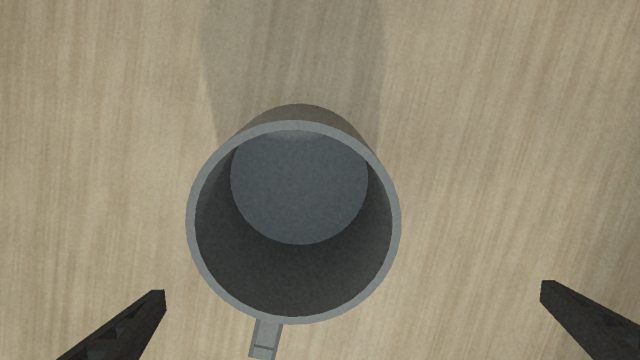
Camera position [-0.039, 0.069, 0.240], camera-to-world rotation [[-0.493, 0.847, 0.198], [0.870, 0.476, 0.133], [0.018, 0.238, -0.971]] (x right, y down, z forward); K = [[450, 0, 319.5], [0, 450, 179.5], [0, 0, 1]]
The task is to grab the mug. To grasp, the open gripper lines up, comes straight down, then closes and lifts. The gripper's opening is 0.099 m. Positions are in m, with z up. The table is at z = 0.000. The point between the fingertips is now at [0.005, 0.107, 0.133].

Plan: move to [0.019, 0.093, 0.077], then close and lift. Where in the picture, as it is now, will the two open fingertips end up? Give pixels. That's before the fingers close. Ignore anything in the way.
[163, 239] and [419, 233]

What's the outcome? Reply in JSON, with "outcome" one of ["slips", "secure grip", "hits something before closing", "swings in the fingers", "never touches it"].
{"outcome": "secure grip"}

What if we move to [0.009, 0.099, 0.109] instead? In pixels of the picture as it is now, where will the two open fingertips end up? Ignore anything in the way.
[162, 261] and [476, 254]

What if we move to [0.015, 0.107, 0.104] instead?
[180, 280] and [480, 273]

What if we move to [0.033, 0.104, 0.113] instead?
[140, 334] and [452, 327]

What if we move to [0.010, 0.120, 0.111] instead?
[219, 297] and [531, 289]
